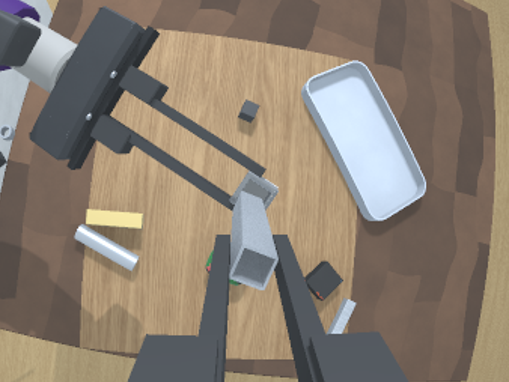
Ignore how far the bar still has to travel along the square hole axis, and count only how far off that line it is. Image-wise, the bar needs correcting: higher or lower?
Higher
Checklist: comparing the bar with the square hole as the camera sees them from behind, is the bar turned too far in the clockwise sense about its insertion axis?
No
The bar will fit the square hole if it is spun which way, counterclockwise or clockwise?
clockwise
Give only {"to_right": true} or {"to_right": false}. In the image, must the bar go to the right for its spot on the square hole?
{"to_right": true}
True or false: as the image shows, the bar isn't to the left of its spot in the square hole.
False
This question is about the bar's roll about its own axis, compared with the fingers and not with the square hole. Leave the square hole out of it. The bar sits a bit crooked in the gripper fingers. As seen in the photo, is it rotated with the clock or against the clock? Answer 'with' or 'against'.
with
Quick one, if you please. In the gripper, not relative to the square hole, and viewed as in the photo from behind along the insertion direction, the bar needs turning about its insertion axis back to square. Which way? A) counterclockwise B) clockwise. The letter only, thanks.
A
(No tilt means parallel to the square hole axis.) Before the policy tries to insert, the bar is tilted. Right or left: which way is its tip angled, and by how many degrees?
Left, 4.0 degrees
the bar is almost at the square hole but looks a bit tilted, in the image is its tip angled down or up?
its tip is angled up.
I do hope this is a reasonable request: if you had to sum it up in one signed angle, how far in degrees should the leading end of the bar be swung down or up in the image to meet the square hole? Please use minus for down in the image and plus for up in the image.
-2.8°
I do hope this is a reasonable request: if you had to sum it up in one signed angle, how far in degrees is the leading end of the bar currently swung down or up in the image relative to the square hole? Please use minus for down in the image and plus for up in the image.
+2.8°
